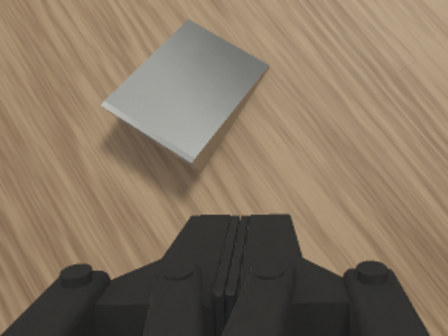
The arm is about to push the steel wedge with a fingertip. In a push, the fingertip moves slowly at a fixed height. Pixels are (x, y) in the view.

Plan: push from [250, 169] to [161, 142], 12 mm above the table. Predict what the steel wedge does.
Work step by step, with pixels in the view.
In the view, it goes mostly left.
The center of mass is at [182, 101].
The push's line passes below the center of mass.
Pushing left, below the center of mass, turns it clockwise.
Answer: It slides, and turns clockwise by about 45° (seen from above).
